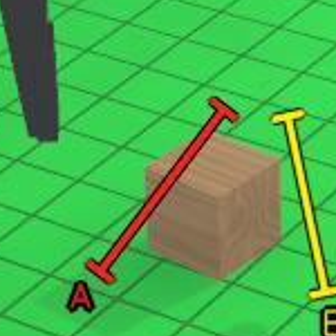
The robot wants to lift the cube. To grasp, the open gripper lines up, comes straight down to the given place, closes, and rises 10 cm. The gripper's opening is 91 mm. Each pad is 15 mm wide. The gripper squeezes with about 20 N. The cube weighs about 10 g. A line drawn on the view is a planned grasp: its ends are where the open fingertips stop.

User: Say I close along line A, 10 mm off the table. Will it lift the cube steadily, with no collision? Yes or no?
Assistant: No
